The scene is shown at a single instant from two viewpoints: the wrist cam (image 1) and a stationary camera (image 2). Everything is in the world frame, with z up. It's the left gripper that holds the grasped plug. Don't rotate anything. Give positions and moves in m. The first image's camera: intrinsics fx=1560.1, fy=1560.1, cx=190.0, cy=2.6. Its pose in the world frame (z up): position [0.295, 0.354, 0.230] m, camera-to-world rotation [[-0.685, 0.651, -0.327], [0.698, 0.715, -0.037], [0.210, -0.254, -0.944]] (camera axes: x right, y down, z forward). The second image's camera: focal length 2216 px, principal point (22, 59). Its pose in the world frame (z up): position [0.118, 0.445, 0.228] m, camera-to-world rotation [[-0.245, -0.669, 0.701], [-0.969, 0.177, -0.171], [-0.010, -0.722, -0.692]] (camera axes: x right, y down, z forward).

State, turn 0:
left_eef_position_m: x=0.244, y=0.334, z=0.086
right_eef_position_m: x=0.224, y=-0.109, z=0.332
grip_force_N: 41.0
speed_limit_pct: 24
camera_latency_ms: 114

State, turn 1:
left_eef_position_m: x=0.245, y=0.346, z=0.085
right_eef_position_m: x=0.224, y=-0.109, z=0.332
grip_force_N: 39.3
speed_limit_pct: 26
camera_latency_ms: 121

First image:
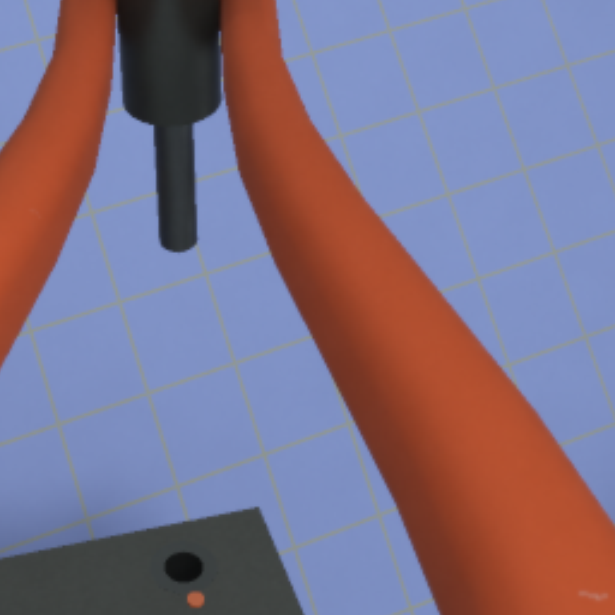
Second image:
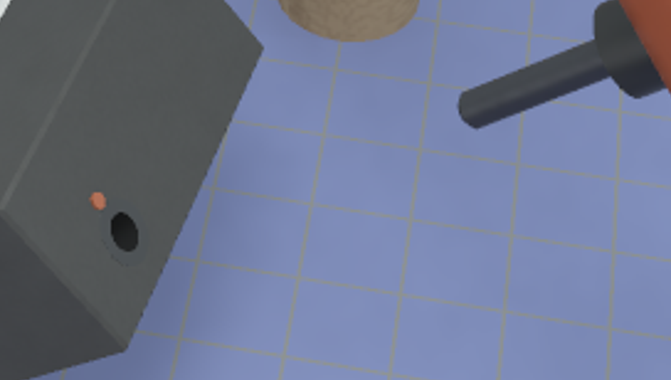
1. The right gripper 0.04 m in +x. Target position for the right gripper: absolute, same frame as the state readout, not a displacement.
x=0.264, y=-0.109, z=0.332
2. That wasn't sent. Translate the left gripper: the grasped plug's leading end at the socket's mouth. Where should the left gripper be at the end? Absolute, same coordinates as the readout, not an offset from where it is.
x=0.265, y=0.375, z=0.054
